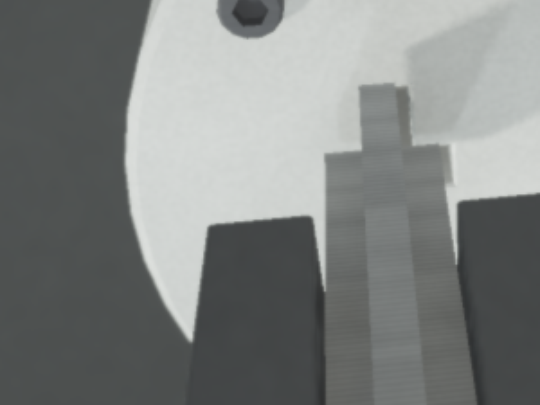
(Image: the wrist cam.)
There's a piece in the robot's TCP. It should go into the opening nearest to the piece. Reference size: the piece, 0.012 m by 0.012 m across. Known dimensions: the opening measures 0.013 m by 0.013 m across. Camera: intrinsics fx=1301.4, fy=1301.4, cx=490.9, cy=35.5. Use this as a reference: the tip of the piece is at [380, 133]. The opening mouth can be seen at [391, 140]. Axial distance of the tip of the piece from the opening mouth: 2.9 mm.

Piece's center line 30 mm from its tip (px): [395, 326]
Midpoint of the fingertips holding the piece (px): [390, 277]
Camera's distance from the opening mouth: 14.0 cm
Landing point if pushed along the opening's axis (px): [379, 118]

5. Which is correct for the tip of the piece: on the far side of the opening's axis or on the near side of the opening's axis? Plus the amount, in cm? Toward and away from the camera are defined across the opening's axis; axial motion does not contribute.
Near side, 0.29 cm

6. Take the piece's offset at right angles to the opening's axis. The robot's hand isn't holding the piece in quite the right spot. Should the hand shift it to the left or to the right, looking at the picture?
It should shift it to the right.

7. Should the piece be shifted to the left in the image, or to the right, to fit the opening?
It should be shifted to the right.

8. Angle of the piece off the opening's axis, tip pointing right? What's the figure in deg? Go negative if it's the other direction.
0

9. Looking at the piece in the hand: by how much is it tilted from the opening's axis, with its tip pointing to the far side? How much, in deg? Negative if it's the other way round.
0

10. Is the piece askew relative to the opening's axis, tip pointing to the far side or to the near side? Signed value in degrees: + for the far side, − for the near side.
0
